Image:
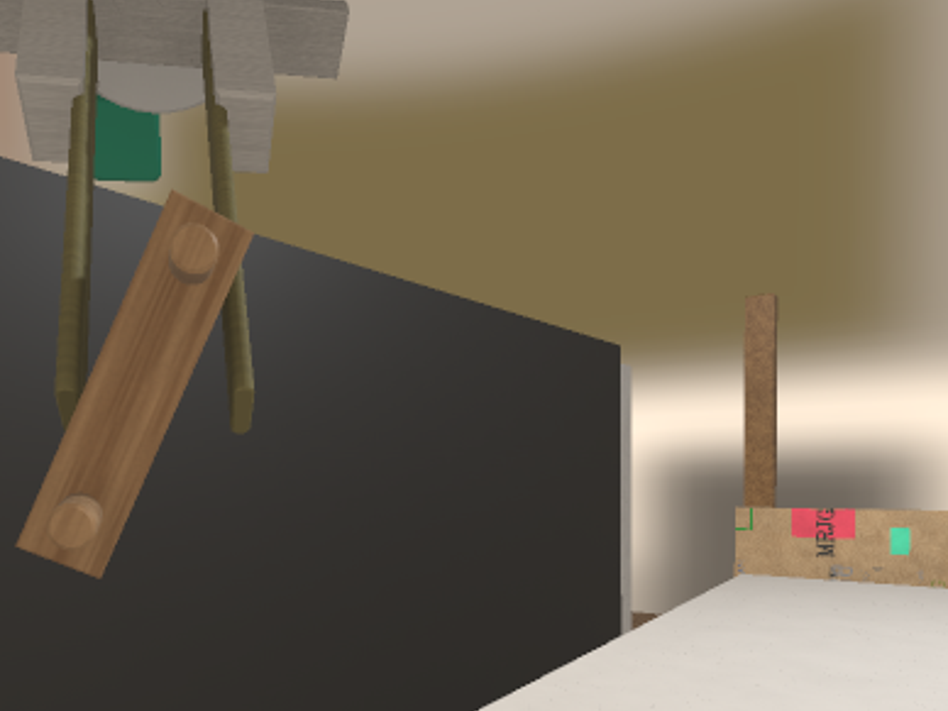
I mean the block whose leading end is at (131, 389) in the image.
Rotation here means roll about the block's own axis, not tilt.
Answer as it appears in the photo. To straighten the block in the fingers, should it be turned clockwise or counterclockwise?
counterclockwise
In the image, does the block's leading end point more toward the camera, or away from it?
toward
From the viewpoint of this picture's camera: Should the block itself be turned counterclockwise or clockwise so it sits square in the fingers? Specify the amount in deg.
counterclockwise, 25 degrees
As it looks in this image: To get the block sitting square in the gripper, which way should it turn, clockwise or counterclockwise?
counterclockwise
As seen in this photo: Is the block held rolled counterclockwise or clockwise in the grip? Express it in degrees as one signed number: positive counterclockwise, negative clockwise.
-25
